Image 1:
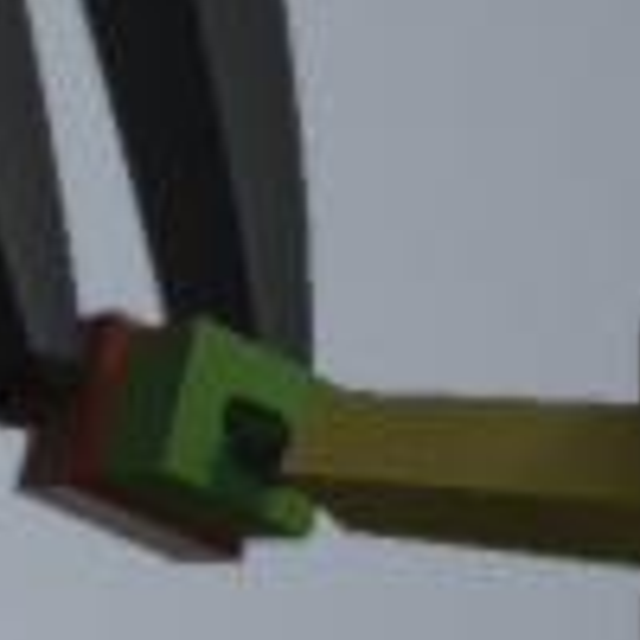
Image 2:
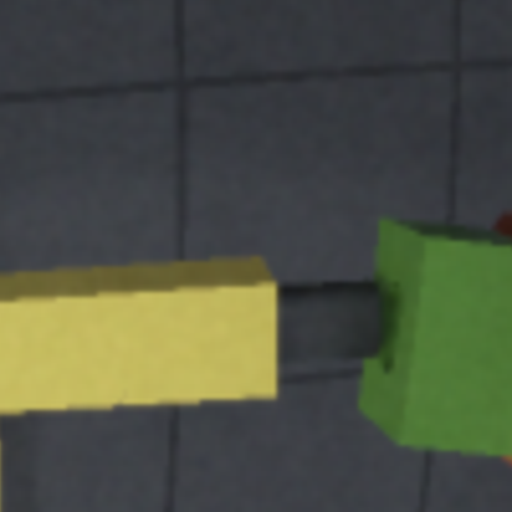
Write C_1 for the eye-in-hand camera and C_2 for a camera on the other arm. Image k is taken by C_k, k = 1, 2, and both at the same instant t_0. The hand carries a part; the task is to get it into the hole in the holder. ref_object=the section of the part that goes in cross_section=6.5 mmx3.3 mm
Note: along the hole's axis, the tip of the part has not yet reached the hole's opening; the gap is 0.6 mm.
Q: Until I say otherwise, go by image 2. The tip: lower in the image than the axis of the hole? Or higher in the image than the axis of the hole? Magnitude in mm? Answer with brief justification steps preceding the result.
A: Tip at (376, 319), hole at (391, 327)
Gap along the axis ≈ 0.6 mm
Pushed straight in, it lands at (383, 319)
Its miss has a component of 6.5 px up in the image
Scale that way ≈ 12.54 px/mm
Offset = 6.5 / 12.54 = 0.5 mm
Answer: higher, 0.5 mm
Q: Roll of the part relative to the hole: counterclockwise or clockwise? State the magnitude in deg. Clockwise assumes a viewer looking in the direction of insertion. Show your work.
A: Across its tip, its midline runs from (375, 356) to (376, 281)
Matched to the hole, that would run from (376, 357) to (375, 279)
So it's rolled about 10° clockwise
Answer: clockwise, 10°
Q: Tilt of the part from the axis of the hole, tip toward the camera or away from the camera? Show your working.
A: If it were straight, the part would be seen about 73° from end-on
It's seen about 77° from end-on
Its tail end leans 77 - 73 = 4° away from the camera, so its tip points toward the camera
Answer: toward
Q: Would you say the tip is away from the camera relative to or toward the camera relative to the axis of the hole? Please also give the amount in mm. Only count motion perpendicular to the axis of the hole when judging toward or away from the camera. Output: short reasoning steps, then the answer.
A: Image 2: tip at (376, 319), hole at (391, 327)
Image 1: tip at (252, 456), hole at (256, 428)
Let g be the gap along the axis, d the offset away from image 2's camera, and s the offset downward in image 2
s ≈ -0.5 mm
In image 2 it looks 1.4 mm out along the axis: 0.95 g + 0.31 d = 1.4
In image 1 it looks 2.2 mm across the axis (down is positive): 0.95 d + 0.3 s = 2.2
Solving: g = 0.7 mm, d = 2.5 mm
Answer: away, 2.5 mm
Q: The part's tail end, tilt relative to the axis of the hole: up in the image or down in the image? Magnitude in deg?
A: down, 9°
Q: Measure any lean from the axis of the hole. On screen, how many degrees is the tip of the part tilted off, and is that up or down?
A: 9°, up
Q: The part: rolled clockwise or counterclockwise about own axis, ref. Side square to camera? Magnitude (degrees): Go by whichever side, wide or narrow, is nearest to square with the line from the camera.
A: Unclear from this view: probably between 47° clockwise and 17° clockwise. A closer look or another angle would help.
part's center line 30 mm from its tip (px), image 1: (521, 477)
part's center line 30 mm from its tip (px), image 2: (28, 340)
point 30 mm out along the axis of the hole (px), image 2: (41, 292)
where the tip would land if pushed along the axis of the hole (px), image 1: (248, 456)
